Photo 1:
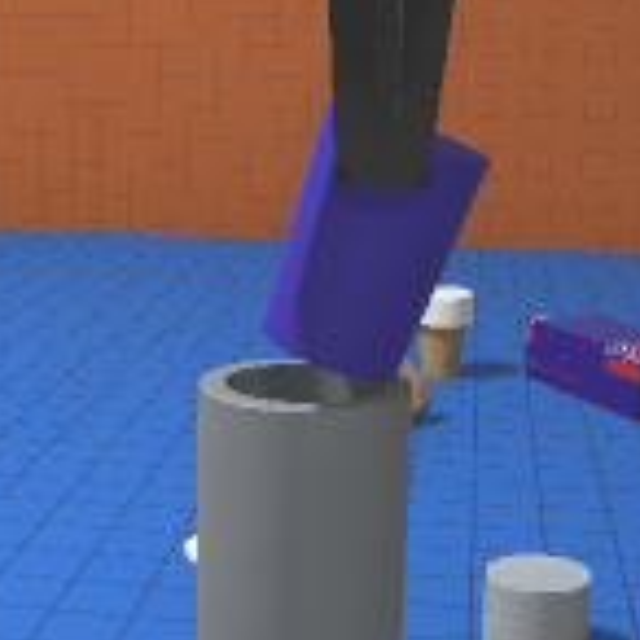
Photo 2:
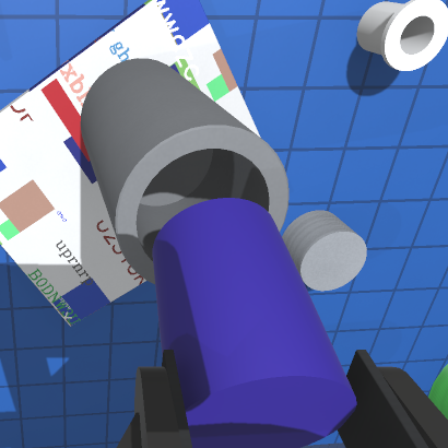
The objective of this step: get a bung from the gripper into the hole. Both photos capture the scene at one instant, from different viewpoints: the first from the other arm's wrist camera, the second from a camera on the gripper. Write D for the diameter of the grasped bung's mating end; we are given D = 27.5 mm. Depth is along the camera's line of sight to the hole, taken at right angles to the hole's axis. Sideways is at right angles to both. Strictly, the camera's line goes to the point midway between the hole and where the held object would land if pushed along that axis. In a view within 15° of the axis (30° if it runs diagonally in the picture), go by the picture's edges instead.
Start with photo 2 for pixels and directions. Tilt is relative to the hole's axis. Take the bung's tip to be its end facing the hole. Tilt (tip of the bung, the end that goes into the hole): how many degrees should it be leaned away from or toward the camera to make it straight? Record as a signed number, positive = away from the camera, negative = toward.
13.3°
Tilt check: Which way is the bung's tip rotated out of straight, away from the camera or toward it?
The tip is rotated 13.3° toward the camera.
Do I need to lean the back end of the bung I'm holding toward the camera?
Yes.
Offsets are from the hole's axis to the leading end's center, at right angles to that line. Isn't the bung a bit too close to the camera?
No
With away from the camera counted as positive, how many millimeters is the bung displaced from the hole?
4 mm
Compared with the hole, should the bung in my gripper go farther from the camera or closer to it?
It should go closer to the camera.
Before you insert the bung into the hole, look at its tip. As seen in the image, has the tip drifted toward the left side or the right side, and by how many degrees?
The right side, 12.9 degrees
